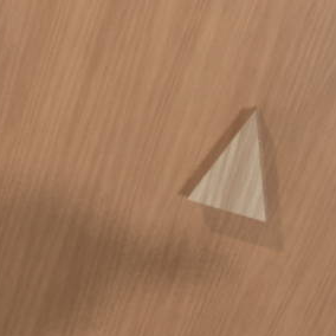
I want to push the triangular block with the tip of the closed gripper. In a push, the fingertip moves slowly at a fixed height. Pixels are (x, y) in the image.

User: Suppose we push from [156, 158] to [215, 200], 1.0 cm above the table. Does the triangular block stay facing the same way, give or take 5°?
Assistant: No.

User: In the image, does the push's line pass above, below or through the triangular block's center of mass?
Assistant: Below it

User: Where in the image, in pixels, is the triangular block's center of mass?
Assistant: [238, 174]

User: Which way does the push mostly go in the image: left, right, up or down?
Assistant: right
